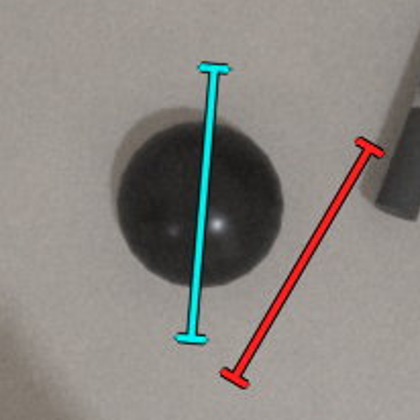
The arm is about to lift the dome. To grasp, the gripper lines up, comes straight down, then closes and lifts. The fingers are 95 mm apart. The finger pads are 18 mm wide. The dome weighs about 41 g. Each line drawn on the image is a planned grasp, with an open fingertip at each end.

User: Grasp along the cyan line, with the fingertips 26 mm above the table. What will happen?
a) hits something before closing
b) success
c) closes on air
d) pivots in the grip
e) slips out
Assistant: e
